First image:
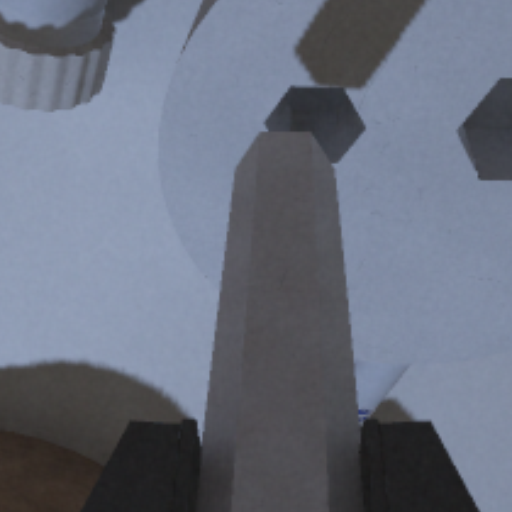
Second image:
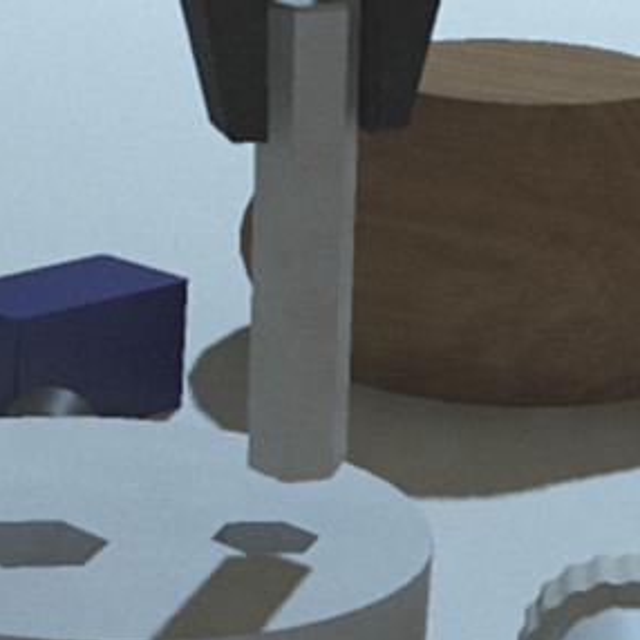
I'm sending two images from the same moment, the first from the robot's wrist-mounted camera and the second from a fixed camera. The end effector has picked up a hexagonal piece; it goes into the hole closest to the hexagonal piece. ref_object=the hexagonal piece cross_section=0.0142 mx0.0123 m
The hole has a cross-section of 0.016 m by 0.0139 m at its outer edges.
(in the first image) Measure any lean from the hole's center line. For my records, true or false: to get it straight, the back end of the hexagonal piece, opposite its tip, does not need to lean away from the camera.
False
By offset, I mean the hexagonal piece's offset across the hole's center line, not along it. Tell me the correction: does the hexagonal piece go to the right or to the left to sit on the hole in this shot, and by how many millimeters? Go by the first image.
To the right, 4 millimeters
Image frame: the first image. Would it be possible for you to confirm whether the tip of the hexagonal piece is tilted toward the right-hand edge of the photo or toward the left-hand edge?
It is tilted toward the left-hand edge.
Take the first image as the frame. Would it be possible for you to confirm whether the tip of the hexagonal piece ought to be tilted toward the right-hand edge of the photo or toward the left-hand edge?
It ought to be tilted toward the right-hand edge.
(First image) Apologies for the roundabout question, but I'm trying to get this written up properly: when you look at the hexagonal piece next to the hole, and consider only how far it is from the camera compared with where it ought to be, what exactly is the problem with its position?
It's too far from the camera
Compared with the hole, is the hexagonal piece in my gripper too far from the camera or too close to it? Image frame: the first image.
It's too far from the camera.
